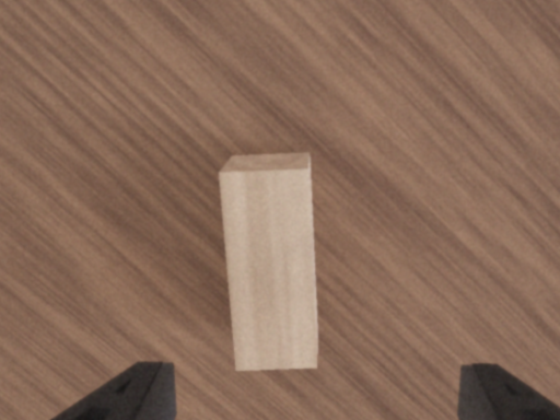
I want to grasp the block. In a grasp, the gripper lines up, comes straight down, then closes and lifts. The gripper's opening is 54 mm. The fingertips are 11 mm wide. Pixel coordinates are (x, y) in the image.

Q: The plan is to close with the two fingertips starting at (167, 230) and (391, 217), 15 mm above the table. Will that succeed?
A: Yes.
